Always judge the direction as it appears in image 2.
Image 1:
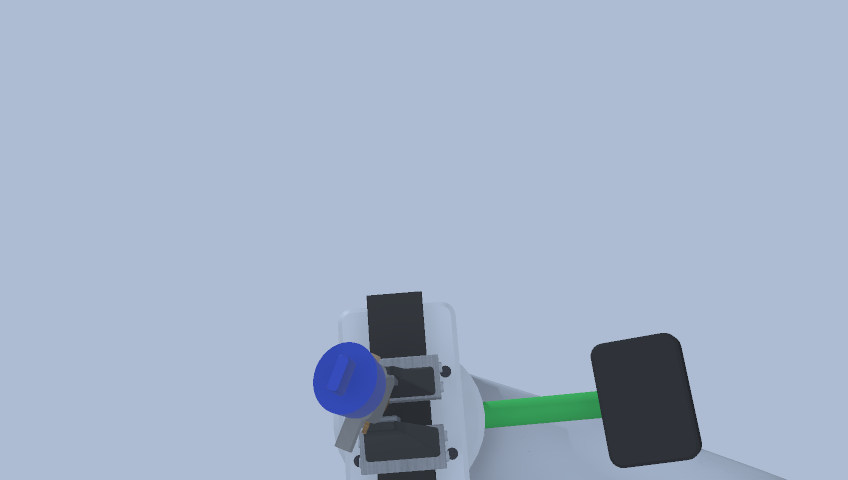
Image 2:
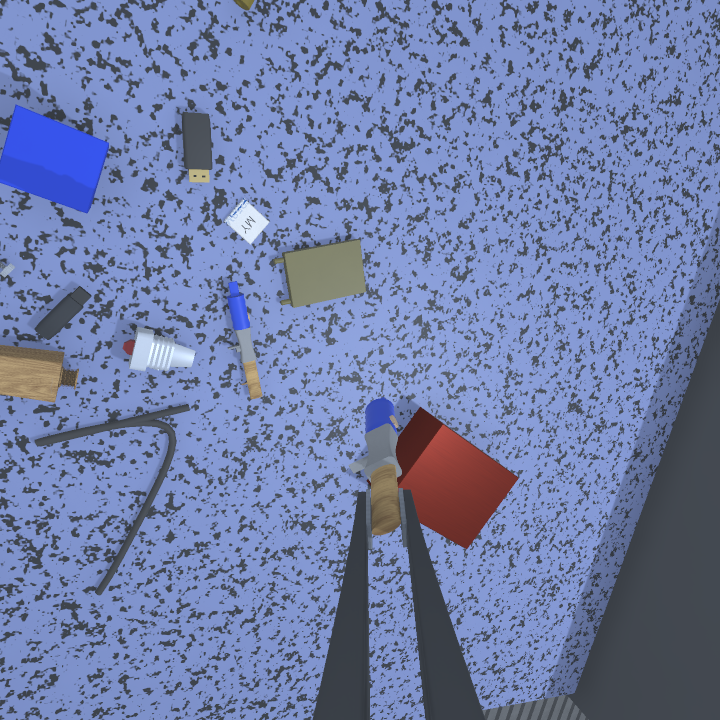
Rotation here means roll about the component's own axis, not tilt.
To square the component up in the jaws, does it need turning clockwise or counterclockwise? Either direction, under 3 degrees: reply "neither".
Clockwise

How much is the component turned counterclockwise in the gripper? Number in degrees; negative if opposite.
25
